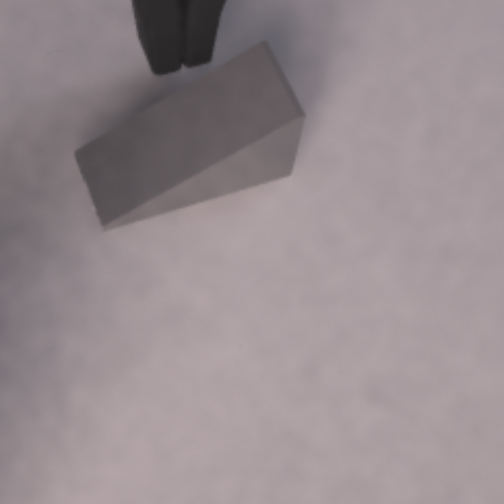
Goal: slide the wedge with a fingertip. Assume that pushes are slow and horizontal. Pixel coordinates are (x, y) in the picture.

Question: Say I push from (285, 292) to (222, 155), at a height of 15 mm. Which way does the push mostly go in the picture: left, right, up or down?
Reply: up

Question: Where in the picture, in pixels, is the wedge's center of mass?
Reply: (209, 138)

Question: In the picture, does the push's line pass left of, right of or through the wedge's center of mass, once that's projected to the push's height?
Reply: Through it

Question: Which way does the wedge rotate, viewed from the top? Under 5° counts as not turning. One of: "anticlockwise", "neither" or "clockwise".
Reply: neither
